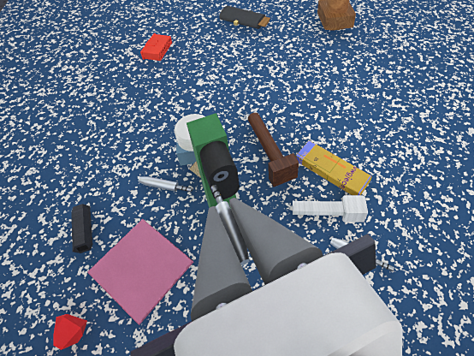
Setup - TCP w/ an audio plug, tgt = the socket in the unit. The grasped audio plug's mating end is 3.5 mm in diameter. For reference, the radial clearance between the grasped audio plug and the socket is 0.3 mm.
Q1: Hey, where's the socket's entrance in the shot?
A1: (221, 176)

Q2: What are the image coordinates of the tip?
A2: (213, 186)

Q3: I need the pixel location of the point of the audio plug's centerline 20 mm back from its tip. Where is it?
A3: (225, 214)

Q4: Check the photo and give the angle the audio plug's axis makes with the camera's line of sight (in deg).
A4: 57

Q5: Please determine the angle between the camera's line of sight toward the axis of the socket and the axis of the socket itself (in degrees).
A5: 57

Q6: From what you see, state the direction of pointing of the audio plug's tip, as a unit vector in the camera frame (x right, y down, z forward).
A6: [-0.42, -0.64, 0.64]

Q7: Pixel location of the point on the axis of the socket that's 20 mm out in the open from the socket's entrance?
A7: (232, 204)

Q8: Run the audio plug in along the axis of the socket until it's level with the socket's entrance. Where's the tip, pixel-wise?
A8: (212, 182)

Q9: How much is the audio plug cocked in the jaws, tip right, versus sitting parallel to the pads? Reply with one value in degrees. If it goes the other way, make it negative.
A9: 0

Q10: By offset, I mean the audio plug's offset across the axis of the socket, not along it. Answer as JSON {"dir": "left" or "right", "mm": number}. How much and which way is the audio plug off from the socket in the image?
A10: {"dir": "left", "mm": 6.0}

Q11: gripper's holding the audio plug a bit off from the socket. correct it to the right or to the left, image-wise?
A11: to the right
